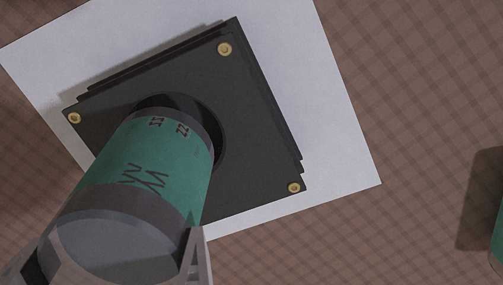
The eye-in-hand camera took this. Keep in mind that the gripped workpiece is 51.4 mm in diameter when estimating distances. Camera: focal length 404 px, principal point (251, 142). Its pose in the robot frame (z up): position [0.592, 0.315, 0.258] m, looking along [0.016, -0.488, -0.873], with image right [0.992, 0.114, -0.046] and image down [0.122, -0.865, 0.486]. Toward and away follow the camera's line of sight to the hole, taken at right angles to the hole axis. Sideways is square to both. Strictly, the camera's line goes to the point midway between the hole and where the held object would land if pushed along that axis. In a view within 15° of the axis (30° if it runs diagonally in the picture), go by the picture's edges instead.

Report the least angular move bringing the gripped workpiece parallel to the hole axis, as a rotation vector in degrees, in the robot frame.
[0, 0, 0]
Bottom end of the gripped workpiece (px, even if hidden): (165, 150)
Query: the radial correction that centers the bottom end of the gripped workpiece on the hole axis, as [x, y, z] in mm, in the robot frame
[1.8, 0.1, 0.0]
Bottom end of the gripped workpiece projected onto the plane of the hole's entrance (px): (169, 140)
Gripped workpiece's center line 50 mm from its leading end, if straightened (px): (137, 211)
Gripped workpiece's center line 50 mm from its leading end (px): (137, 212)
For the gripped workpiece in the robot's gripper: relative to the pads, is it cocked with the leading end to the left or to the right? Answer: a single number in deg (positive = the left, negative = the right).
0
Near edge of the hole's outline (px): (191, 100)
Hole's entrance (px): (173, 141)
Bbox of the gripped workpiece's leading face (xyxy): [119, 108, 210, 187]
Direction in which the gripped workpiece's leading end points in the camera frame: [0.04, -0.49, 0.87]
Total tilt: 0°
